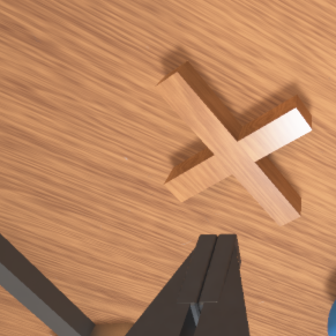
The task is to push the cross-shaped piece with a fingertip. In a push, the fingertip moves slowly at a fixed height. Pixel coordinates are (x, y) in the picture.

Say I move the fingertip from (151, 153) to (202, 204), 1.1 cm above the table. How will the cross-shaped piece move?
It slides, and turns counterclockwise by about 30° (seen from above).
